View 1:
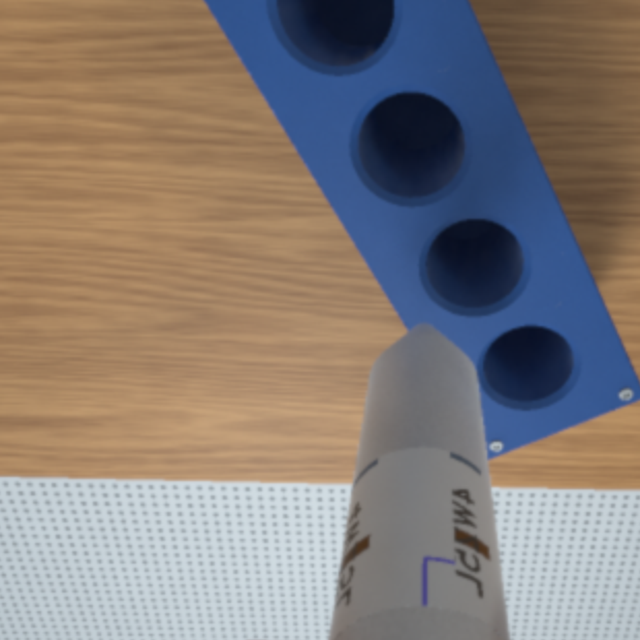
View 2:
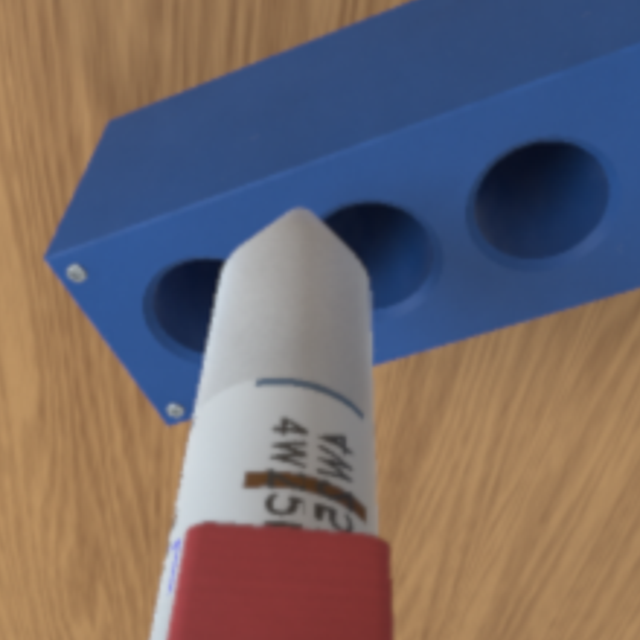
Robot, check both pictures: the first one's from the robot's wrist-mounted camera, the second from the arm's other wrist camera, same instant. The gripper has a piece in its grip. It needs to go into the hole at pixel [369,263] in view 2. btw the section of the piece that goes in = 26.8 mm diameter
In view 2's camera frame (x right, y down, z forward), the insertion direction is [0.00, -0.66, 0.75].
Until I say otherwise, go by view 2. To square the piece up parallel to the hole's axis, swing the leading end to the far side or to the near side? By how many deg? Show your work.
If it were straight, the piece would be seen about 31° from end-on
It's seen about 31° from end-on
Its back end leans 31 - 31 = 0°
=> 0 degrees

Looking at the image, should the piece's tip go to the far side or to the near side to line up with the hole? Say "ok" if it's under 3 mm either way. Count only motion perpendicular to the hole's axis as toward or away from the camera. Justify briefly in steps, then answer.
View 2: leading end at [300, 222], hole at [369, 263]
View 1: leading end at [424, 333], hole at [475, 267]
Let g be the gap along the axis, d the offset away from view 2's camera, and s the offset to the right in view 2
s ≈ -14.6 mm
In view 2 it looks -8.5 mm out along the axis: 0.56 g + 0.83 d + 0.06 s = -8.5
In view 1 it looks -17.1 mm across the axis (right is positive): 1.0 d + 0.1 s = -17.1
Solving: g = 9.6 mm, d = -15.6 mm
=> far side

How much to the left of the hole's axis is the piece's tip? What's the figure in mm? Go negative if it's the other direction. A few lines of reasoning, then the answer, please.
Leading end at [300, 222], hole at [369, 263]
Gap along the axis ≈ 9.6 mm
Pushed straight in, it lands at [302, 198]
Its miss has a component of 68.5 px left
Scale that way ≈ 4.7 px/mm
Offset = 68.5 / 4.7 = 14.6 mm
=> +14.6

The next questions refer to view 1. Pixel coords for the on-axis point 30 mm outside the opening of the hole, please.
[483, 320]

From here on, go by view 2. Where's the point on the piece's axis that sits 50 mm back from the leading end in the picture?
[287, 392]

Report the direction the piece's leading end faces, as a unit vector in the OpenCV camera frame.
[0.00, -0.66, 0.75]

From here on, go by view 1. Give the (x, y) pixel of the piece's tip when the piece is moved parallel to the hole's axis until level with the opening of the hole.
[424, 316]

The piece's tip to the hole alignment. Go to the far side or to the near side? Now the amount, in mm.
near side, 14.7 mm

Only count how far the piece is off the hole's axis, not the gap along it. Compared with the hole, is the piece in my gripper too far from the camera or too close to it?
It's too far from the camera.

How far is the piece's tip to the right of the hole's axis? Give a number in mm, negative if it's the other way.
-15.6
